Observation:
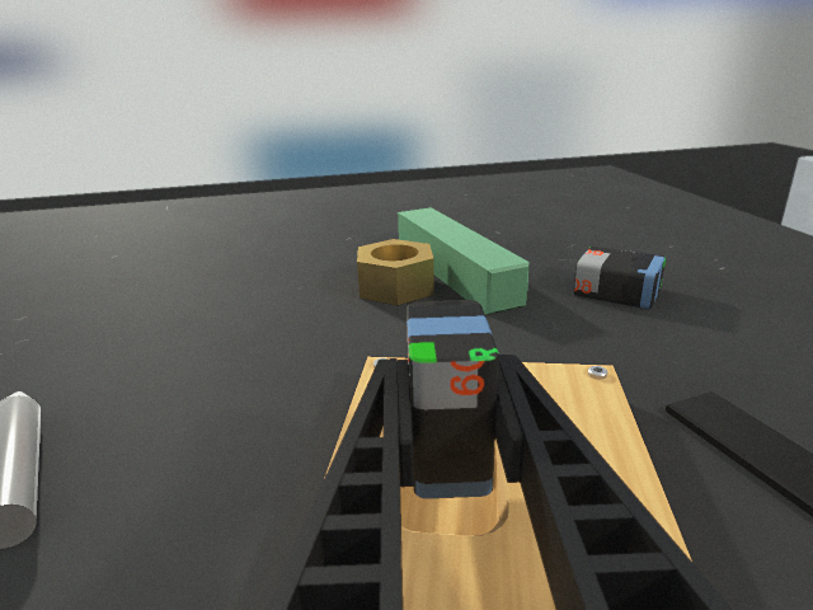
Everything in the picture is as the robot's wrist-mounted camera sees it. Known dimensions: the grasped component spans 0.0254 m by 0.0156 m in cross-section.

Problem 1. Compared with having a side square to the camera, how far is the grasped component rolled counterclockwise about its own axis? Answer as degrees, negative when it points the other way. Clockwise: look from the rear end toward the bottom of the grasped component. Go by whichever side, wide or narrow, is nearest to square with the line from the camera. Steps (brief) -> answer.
Across its bottom, its midline runs from (414, 458) to (482, 455)
Square to the camera, that would run from (414, 455) to (483, 457)
So it's rolled about 5° counterclockwise
Final answer: +5
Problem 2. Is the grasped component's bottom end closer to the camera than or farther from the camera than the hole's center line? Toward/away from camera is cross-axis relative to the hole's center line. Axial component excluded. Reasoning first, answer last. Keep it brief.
Bottom at (448, 456), hole at (448, 472)
Gap along the axis ≈ 9.3 mm
Pushed straight in, it lands at (448, 490)
Its miss has a component of 18.0 px closer to the camera
Scale that way ≈ 3.14 px/mm
Offset = 18.0 / 3.14 = 5.7 mm
Final answer: Closer
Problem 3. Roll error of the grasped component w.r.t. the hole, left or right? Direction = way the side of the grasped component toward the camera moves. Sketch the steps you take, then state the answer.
Across its bottom, its midline runs from (414, 458) to (482, 455)
Matched to the hole, that would run from (414, 454) to (483, 458)
So it's rolled about 8° right
Final answer: Right
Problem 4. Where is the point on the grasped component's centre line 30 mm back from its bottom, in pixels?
(448, 330)
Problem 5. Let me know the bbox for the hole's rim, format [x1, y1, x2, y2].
[389, 426, 500, 530]
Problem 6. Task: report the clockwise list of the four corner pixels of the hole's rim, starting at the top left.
(407, 426), (496, 430), (500, 530), (389, 522)
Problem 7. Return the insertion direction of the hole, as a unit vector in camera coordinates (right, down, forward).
[0.03, 0.91, 0.42]
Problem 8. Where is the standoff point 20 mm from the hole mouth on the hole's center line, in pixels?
(448, 399)
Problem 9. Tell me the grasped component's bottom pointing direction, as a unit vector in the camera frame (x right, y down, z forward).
[0.03, 0.91, 0.41]
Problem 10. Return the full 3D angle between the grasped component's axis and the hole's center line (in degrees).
1°
